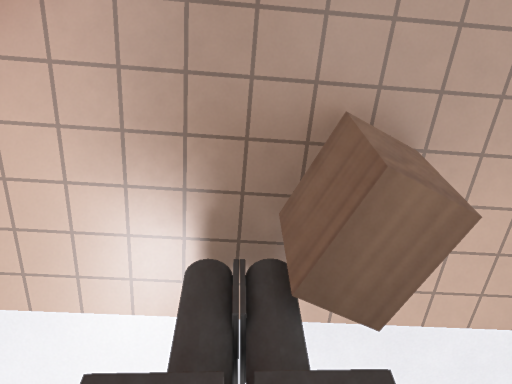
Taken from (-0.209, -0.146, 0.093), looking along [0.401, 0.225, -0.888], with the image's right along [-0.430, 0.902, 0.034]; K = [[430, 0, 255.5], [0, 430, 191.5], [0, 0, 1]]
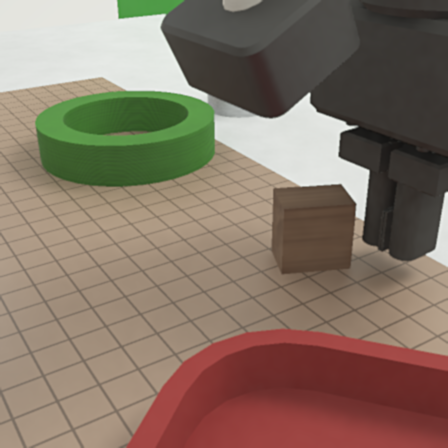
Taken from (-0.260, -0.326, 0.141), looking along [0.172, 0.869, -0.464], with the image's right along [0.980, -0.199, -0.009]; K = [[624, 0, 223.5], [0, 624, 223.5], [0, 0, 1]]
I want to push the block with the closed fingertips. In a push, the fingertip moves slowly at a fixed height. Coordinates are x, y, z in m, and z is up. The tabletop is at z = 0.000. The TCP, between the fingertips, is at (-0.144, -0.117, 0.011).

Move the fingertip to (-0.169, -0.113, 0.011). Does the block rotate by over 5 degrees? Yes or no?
Yes

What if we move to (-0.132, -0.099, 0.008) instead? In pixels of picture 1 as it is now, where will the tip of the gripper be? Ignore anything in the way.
(279, 339)
